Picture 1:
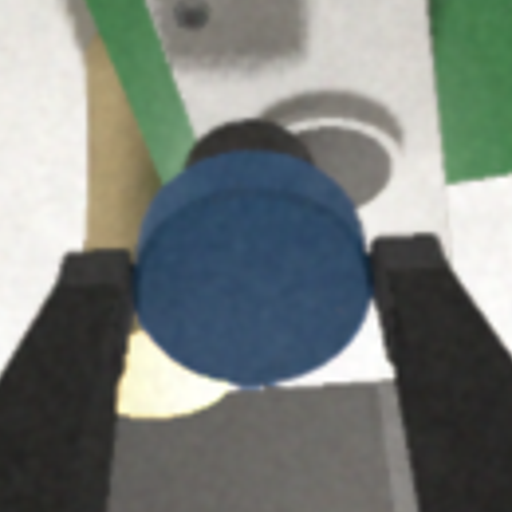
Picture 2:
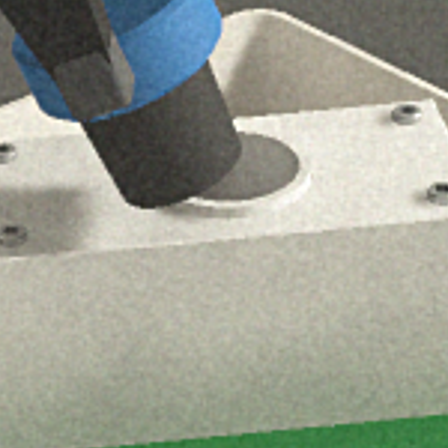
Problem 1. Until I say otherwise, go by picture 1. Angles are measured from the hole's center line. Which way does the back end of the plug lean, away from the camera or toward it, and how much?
Toward the camera, 20.9 degrees.
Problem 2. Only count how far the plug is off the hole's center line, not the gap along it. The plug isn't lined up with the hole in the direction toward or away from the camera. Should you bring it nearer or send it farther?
Farther
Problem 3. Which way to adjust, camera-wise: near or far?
Far.
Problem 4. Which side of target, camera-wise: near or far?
Near.
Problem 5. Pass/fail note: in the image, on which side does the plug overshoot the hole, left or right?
Left
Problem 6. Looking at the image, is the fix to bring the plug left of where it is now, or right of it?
The fix is to bring it right.
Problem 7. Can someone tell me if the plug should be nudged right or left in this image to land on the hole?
It should be nudged right.
